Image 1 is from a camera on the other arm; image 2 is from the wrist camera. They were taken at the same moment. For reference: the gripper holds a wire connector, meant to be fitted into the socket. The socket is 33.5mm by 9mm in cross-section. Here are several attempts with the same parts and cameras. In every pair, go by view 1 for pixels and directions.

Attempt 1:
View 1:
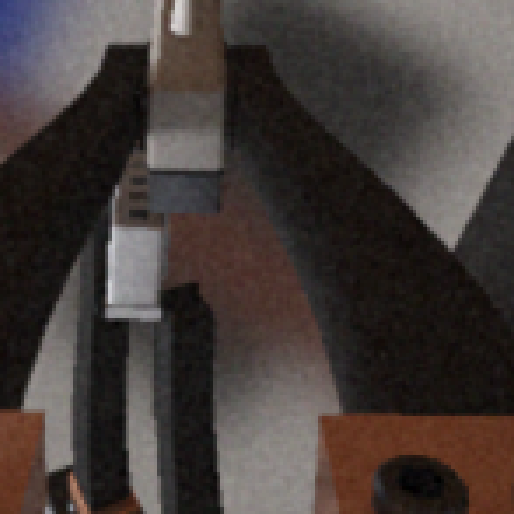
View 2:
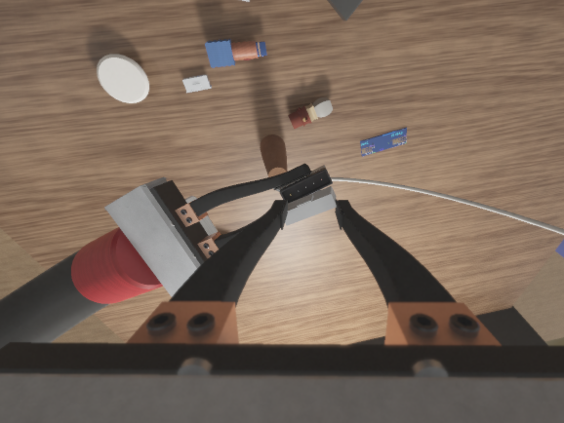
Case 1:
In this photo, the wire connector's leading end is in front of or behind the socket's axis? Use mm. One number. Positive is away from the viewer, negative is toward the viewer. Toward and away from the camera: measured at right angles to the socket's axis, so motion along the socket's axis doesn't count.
0.4
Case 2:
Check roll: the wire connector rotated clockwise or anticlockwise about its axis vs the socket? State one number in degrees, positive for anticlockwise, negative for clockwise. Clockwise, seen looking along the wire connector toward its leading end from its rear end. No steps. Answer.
-1.5
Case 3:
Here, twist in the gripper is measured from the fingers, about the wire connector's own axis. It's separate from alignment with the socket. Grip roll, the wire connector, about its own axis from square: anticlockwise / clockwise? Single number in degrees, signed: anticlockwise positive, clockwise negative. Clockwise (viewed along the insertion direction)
25.3

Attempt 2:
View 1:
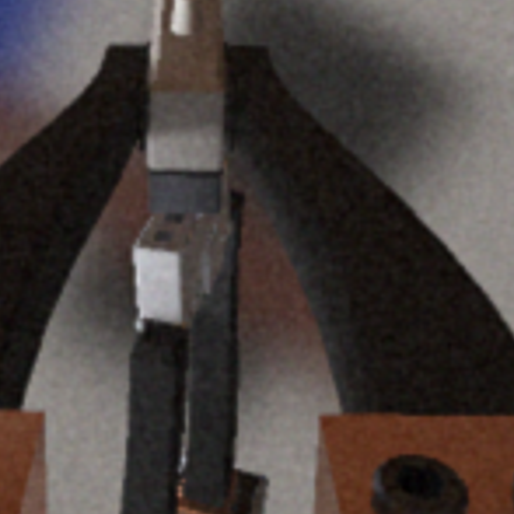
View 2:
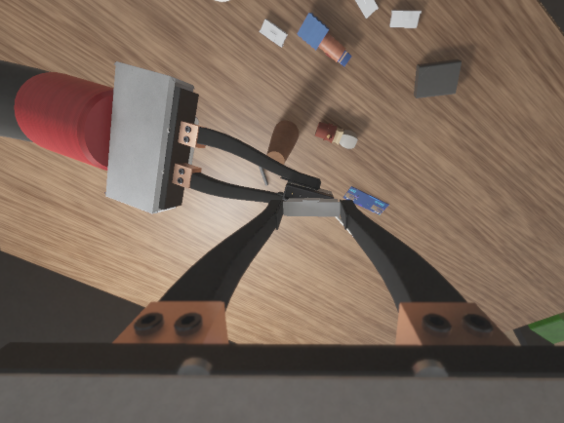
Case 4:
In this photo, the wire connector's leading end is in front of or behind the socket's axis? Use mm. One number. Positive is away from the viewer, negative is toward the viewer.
3.5
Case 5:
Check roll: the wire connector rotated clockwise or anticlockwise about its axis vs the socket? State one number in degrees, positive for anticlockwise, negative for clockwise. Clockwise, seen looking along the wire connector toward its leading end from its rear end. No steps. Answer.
15.9
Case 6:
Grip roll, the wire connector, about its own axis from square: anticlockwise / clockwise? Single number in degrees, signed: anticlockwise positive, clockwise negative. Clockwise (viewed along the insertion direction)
-0.1

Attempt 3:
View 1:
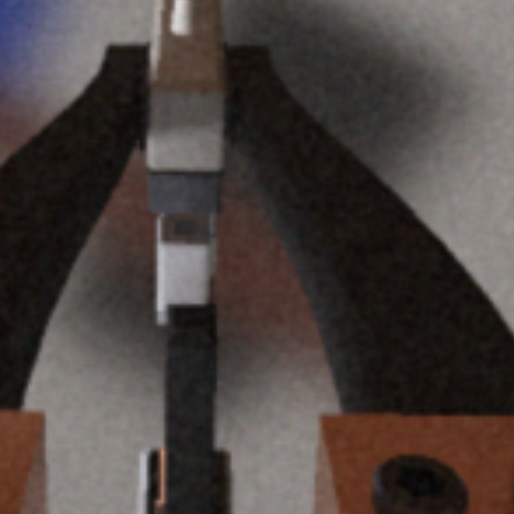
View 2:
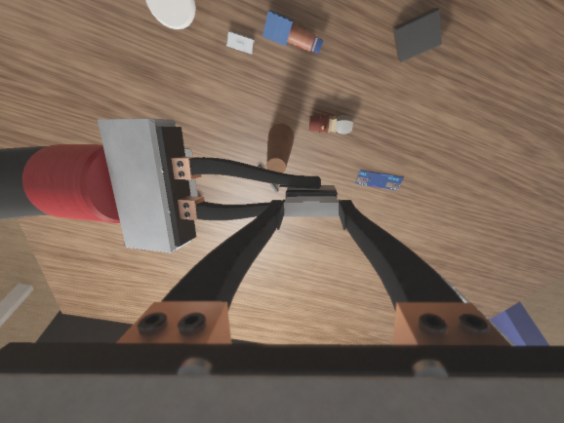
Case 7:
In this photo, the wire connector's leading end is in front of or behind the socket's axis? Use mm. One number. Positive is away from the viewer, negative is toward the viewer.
0.0
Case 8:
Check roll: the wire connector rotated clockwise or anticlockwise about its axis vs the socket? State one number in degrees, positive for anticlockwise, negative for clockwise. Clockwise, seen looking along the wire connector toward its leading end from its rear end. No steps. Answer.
0.0
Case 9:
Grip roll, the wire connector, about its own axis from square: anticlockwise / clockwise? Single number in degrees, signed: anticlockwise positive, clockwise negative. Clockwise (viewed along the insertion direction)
0.0

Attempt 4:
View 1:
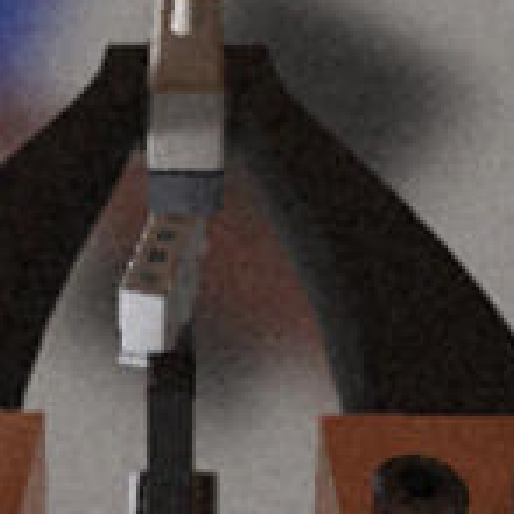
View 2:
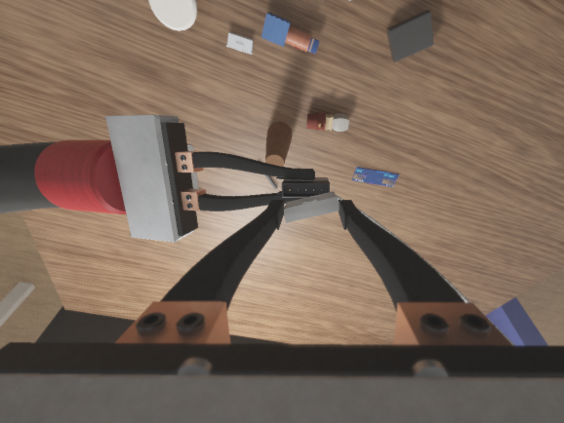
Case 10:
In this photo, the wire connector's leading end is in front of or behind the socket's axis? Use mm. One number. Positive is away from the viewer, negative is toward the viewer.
4.2
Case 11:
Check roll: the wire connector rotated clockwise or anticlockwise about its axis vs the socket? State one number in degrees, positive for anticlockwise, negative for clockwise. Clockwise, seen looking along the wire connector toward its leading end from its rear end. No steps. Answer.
13.4
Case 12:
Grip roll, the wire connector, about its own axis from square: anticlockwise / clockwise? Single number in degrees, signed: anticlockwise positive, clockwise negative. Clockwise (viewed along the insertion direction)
13.4

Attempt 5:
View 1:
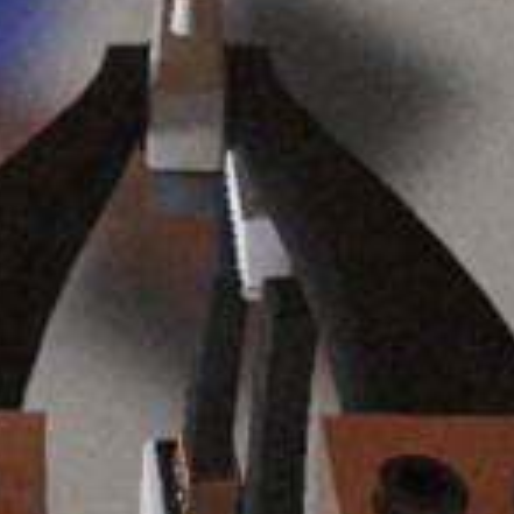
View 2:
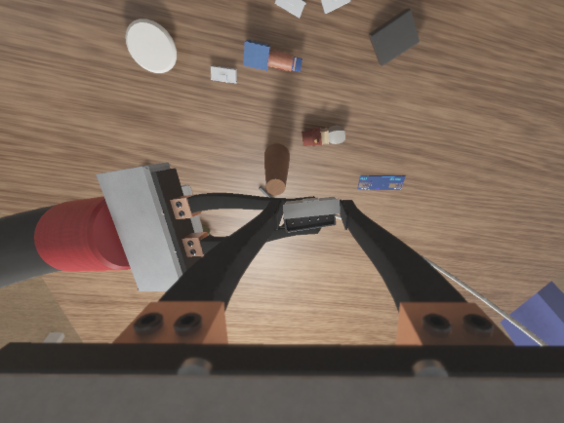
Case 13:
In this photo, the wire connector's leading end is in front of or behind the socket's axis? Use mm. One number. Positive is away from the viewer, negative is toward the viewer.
3.3
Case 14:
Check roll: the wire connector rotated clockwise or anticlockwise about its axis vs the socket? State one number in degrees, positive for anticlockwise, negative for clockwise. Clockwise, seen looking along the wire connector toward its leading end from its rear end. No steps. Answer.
-3.5
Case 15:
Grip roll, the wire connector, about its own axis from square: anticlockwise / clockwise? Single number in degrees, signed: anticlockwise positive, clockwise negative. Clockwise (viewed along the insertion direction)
5.6

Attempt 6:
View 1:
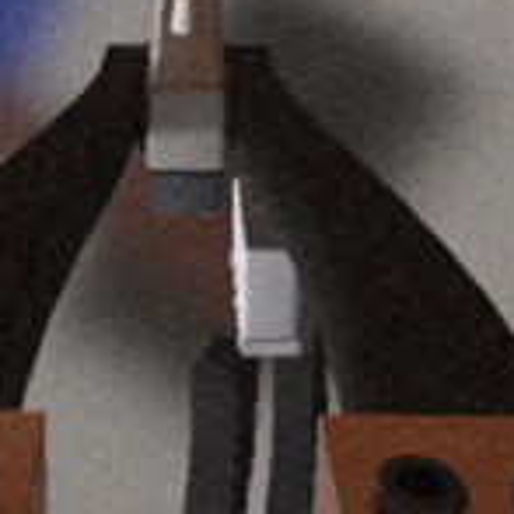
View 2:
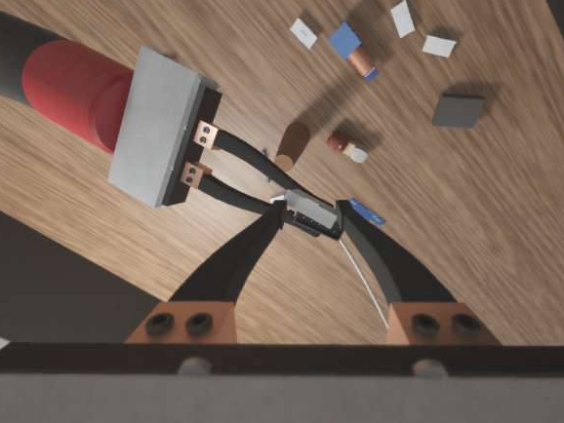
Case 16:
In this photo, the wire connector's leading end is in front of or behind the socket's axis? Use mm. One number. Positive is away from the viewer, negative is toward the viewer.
-8.9
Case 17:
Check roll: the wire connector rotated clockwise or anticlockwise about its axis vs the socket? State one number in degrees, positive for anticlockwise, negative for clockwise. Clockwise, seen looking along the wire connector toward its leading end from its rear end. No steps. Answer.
0.2
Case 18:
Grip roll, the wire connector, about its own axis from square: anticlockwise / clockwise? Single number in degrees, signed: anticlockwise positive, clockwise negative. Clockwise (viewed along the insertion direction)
-26.6
